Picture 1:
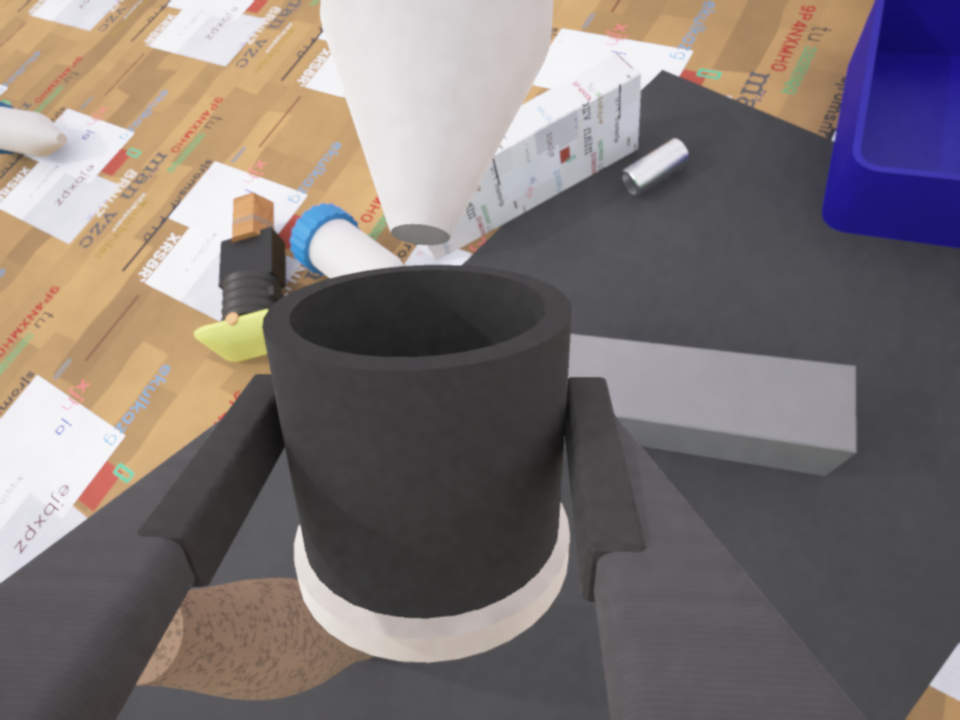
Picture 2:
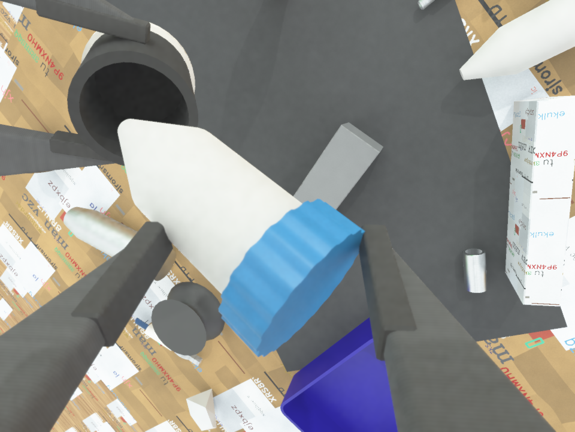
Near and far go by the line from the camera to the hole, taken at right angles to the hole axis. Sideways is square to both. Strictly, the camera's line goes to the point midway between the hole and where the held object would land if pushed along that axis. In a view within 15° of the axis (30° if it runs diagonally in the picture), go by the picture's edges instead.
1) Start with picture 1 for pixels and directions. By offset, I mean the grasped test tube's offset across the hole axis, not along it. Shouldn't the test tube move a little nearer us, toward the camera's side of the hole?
No
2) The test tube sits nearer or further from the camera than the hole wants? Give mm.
Nearer, 1.7 mm.
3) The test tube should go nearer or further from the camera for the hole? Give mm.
Further, 1.7 mm.
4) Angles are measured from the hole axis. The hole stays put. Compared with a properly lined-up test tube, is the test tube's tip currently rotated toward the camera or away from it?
The tip is rotated 33° toward the camera.
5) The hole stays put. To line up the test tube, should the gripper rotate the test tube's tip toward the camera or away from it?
Rotate the tip 33° away from the camera.
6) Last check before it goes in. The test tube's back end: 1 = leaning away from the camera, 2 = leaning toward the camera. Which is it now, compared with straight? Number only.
1
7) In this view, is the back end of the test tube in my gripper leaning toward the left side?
No
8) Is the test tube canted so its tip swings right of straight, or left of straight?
Left
